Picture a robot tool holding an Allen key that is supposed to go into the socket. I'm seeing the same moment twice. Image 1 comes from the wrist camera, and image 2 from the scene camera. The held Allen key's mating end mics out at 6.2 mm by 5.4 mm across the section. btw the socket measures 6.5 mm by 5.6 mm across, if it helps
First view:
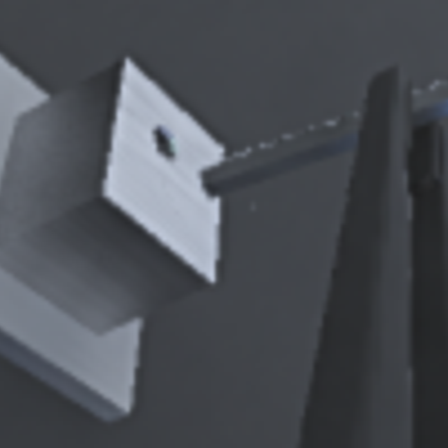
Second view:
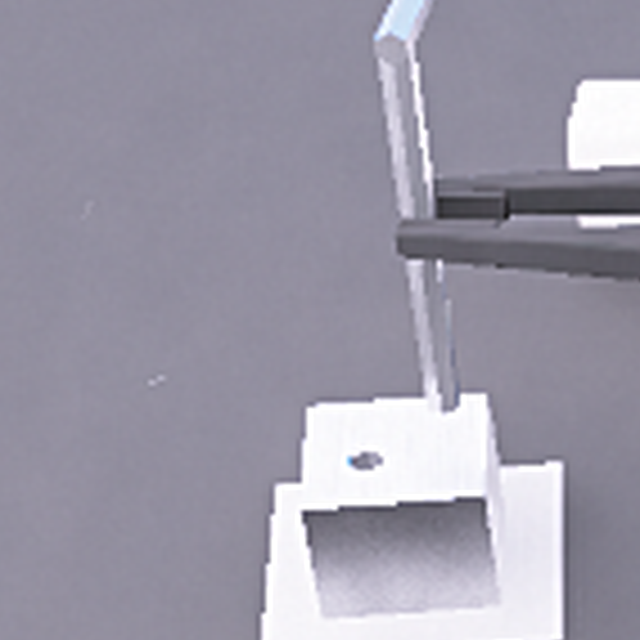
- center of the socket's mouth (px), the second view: (366, 458)

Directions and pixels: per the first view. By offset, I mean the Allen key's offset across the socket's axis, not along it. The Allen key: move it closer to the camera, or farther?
Farther

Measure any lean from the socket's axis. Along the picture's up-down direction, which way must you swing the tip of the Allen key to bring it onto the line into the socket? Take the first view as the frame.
Downward

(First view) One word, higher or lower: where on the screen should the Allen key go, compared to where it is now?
higher

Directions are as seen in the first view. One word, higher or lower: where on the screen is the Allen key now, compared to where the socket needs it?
lower
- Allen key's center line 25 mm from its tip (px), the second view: (427, 283)
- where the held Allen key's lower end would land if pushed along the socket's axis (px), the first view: (157, 206)
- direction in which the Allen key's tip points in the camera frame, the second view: [0.07, 0.81, 0.59]

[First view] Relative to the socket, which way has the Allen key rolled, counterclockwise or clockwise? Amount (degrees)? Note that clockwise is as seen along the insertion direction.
Hard to tell from this view: probably between 37° clockwise and 1° counterclockwise. A closer look or another angle would help.
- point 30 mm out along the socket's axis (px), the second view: (341, 323)

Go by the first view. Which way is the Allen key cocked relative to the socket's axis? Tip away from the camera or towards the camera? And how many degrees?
towards, 4°

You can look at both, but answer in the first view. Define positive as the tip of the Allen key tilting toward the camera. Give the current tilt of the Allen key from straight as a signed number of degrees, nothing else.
4
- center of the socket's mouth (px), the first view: (166, 143)
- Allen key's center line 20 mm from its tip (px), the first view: (312, 145)
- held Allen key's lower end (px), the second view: (444, 407)
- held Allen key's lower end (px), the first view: (206, 183)
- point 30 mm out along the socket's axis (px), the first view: (303, 74)
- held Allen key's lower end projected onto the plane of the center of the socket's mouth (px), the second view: (452, 452)

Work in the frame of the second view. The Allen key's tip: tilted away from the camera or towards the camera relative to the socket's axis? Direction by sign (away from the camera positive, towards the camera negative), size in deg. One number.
-7

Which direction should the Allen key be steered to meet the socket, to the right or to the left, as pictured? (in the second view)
It should be steered to the left.
